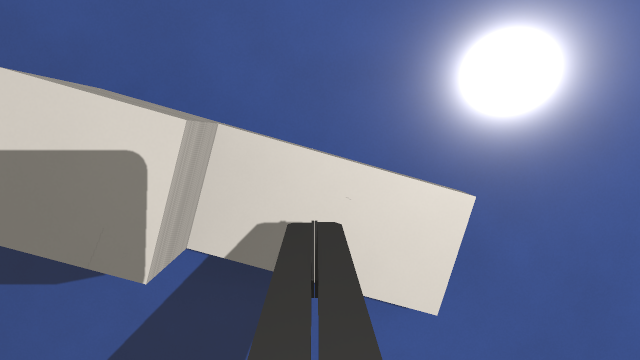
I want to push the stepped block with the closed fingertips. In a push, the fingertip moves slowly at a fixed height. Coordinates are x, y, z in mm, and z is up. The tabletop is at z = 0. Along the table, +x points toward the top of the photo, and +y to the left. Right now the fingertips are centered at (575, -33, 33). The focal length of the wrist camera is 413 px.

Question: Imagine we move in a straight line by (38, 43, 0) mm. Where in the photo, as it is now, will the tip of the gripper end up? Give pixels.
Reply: (173, 108)

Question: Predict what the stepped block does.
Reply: It slides, and turns counterclockwise by about 5° (seen from above).

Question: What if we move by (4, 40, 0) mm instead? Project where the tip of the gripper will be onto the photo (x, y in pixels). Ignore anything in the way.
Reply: (187, 218)

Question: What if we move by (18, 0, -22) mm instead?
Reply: (314, 166)
